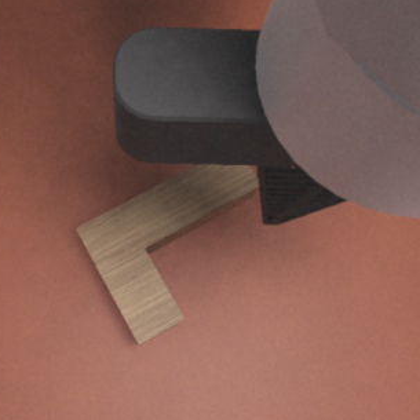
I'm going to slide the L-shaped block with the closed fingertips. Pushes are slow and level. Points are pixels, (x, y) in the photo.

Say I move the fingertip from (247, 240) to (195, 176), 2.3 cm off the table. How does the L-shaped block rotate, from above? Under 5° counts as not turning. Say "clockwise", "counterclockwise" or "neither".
counterclockwise
